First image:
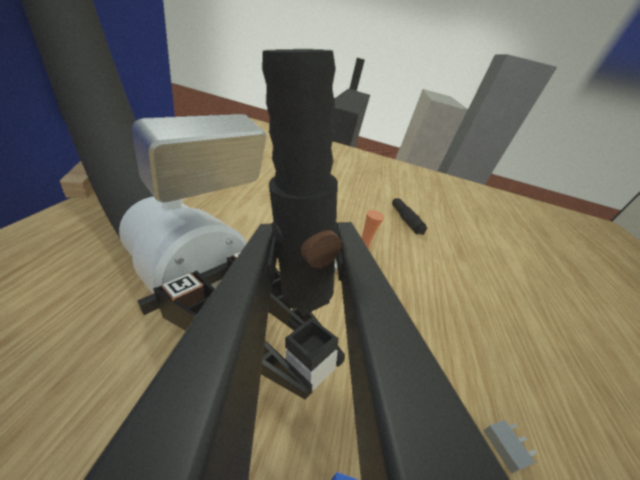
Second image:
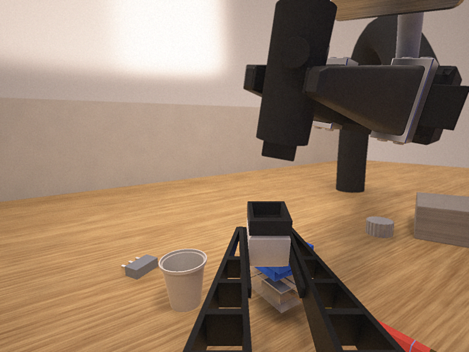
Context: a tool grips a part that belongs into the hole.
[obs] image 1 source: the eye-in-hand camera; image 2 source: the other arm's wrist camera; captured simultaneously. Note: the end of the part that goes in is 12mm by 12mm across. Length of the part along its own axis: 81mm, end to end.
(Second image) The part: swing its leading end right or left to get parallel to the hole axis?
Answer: right
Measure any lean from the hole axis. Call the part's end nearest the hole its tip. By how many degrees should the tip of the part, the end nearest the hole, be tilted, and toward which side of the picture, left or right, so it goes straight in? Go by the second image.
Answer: 6.3° to the right
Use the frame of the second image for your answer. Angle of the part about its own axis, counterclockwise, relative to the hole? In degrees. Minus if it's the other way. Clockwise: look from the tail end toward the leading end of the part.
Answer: -15.4
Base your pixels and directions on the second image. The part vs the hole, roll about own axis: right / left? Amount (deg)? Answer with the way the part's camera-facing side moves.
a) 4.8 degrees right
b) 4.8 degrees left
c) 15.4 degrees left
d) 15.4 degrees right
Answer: c
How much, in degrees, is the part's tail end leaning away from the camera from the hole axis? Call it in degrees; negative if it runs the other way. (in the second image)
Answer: 3.7
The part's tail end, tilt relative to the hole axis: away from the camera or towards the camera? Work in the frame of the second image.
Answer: away
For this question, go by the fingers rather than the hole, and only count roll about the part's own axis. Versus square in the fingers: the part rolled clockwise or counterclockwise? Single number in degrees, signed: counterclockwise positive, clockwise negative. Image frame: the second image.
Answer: 29.4
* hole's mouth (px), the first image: (312, 337)
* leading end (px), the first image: (308, 299)
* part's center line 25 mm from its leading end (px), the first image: (306, 250)
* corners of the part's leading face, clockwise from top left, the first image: (289, 296), (314, 285), (328, 303), (302, 316)
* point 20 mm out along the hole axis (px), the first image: (313, 303)
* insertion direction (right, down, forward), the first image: [-0.04, 0.86, 0.50]
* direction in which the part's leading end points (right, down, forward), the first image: [0.01, 0.80, 0.60]
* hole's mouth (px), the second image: (268, 209)
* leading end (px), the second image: (278, 155)
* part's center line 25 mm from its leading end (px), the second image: (291, 87)
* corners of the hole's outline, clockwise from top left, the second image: (251, 202), (281, 202), (286, 217), (254, 217)
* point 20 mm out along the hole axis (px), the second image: (270, 164)
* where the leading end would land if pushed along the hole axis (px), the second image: (275, 209)
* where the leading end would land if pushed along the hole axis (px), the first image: (307, 340)
